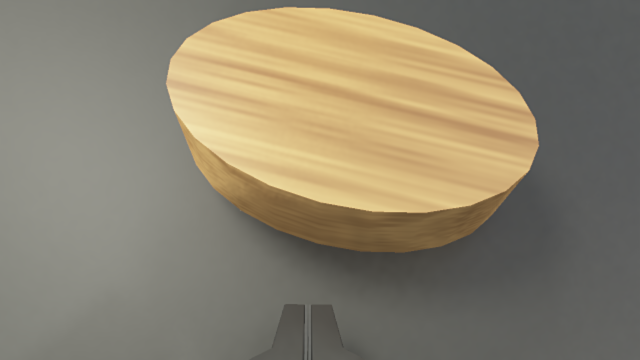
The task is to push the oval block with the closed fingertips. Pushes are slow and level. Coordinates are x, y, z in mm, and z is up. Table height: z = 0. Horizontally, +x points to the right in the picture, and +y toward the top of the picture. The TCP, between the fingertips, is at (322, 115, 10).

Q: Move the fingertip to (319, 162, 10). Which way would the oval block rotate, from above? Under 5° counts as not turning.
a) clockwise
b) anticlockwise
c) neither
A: a

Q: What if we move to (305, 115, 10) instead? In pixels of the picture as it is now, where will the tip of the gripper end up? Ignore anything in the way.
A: (240, 337)
